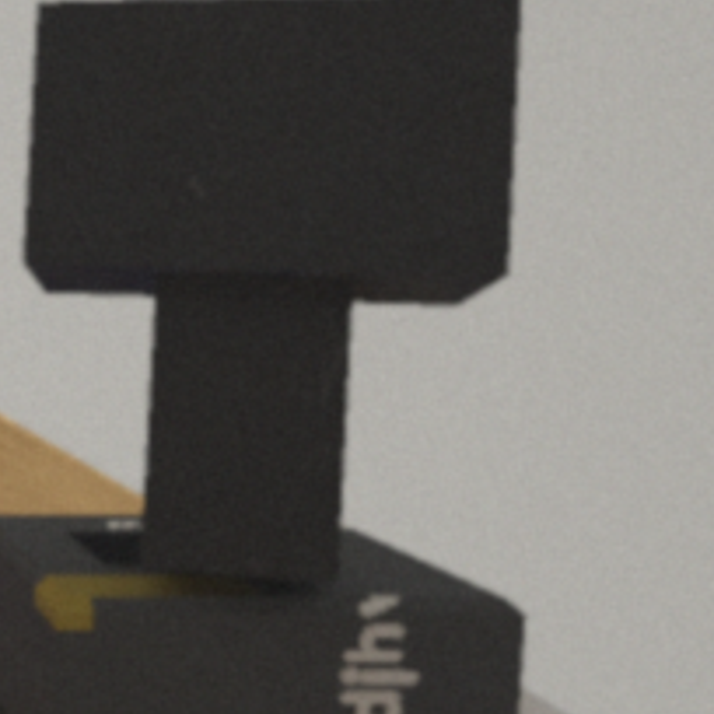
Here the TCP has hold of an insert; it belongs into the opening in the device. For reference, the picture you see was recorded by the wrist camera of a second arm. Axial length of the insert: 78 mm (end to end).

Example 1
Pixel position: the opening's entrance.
(166, 547)
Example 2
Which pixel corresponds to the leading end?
(233, 570)
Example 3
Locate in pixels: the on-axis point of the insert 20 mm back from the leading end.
(250, 258)
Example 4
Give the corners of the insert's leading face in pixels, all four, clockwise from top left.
(147, 558), (316, 571), (333, 583), (144, 568)
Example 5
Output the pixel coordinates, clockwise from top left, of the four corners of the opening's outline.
(63, 531), (221, 532), (280, 566), (104, 565)
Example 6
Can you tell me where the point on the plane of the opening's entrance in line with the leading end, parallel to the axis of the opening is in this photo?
(233, 585)
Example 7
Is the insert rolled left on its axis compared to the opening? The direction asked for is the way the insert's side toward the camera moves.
Yes
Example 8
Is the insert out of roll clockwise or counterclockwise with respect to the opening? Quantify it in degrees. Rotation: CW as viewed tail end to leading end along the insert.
17.4° clockwise
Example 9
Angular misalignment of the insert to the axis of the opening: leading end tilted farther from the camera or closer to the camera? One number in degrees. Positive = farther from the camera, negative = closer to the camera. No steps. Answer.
-8.3
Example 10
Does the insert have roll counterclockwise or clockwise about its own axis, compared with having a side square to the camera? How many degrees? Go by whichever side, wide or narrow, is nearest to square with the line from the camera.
2.1° counterclockwise
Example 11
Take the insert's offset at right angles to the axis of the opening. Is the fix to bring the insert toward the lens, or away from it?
Away from the lens, 11.0 mm.
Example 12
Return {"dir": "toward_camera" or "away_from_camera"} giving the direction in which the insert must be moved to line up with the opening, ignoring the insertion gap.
{"dir": "away_from_camera"}
